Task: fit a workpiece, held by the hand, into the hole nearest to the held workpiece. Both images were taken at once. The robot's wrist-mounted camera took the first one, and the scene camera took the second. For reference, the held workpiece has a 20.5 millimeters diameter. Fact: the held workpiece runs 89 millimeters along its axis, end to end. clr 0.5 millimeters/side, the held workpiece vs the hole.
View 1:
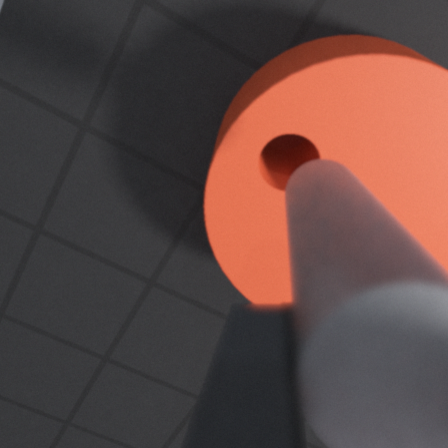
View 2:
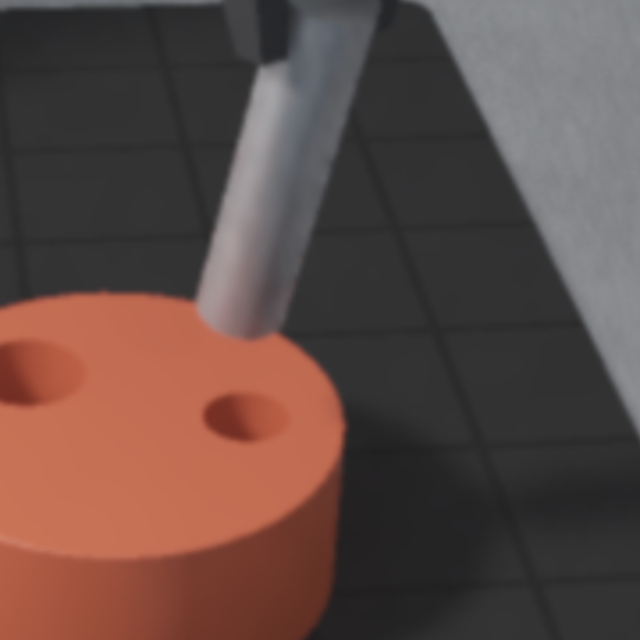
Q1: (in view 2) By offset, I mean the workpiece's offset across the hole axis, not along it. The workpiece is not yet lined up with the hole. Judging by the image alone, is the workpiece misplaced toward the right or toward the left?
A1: Toward the left

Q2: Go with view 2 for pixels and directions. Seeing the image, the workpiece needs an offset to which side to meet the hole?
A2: The right

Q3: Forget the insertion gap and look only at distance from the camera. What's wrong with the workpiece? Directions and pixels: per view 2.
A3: Too close to the camera.

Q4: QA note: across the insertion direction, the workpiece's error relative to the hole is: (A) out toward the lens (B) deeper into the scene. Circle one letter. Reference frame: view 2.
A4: A

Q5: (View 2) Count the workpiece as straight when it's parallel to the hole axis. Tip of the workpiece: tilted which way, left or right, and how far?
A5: 10.1° to the left

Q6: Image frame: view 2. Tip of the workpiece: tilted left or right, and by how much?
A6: Left by 10.1°

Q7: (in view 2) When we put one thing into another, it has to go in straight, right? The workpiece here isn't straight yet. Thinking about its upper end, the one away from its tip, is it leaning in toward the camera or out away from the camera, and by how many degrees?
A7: In toward the camera, 9.4 degrees.
